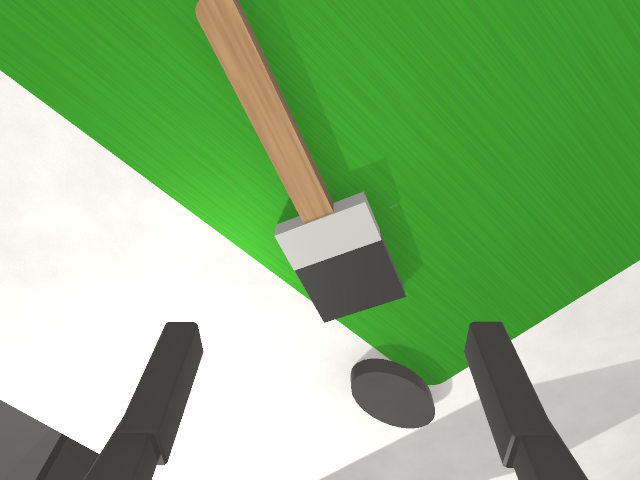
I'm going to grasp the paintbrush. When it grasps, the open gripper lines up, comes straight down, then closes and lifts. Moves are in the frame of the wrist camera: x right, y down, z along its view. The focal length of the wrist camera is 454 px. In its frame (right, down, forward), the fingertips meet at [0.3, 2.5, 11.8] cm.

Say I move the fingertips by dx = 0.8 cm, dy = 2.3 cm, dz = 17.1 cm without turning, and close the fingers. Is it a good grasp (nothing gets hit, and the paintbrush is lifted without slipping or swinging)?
No

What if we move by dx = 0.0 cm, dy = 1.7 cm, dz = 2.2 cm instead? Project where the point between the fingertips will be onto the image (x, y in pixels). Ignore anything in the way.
[330, 377]

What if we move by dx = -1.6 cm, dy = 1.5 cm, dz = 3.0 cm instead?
[282, 363]
